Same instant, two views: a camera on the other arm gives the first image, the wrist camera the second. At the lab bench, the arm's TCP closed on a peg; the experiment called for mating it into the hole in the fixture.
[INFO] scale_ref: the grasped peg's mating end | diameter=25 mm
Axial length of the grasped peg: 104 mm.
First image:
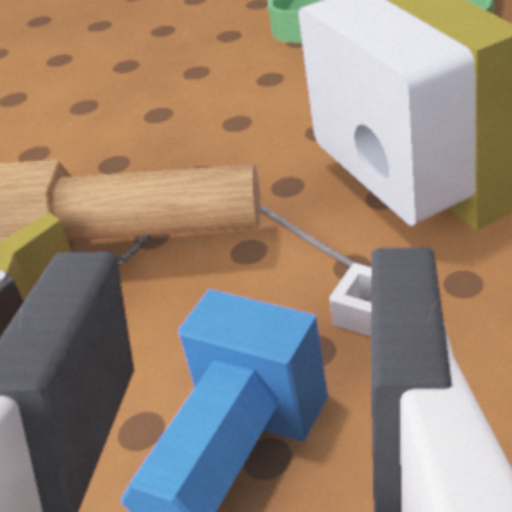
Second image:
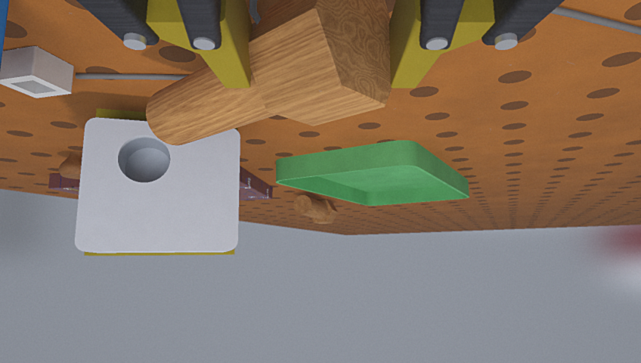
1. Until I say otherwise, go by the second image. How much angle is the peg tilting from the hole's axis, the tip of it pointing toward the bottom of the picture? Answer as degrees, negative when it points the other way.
-1
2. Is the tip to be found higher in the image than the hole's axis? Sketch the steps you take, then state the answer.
Tip at (173, 117), hole at (144, 158)
Gap along the axis ≈ 44.7 mm
Pushed straight in, it lands at (176, 143)
Its miss has a component of 17.2 px toward the top of the picture
Scale that way ≈ 1.85 px/mm
Offset = 17.2 / 1.85 = 9.3 mm
Answer: Yes
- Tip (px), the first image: (256, 195)
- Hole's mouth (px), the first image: (371, 153)
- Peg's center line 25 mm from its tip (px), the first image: (193, 200)
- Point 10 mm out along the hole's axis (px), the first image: (349, 163)
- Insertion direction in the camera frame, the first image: [0.83, -0.36, 0.42]
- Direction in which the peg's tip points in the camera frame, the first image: [1.00, -0.07, 0.03]
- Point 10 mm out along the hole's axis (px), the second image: (142, 154)
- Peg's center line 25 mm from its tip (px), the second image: (205, 104)
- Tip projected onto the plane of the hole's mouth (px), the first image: (352, 155)
